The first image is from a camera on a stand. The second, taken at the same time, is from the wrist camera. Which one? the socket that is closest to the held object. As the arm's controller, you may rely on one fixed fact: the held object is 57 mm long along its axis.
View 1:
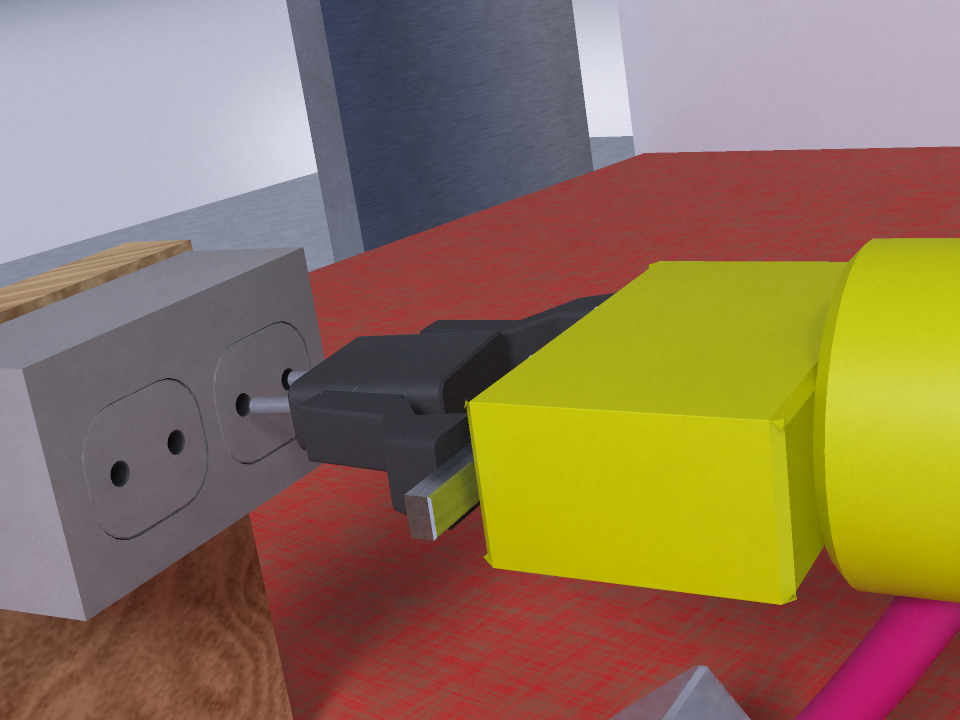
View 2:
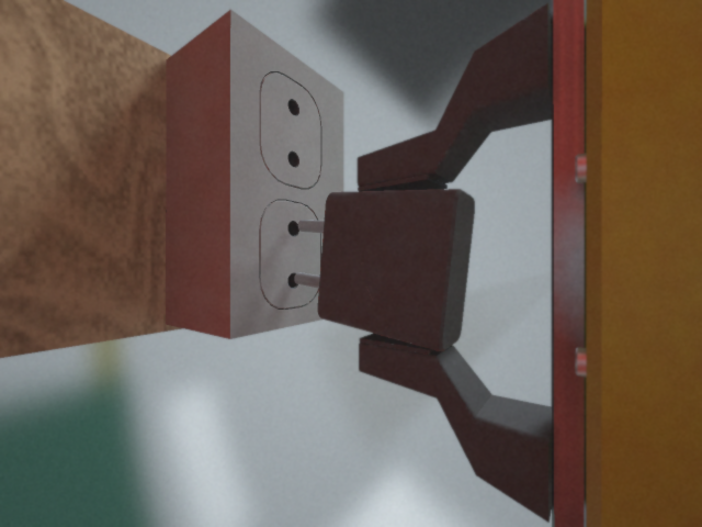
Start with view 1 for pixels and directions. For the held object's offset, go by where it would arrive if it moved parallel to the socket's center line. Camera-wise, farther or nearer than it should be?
Nearer
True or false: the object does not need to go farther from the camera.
False
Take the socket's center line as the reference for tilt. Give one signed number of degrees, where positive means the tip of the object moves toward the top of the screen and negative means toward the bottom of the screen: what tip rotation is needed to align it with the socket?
3
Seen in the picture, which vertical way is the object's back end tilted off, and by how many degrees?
Up, 3°
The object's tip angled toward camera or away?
toward
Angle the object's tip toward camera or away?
away
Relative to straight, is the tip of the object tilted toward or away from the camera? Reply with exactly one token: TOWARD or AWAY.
TOWARD
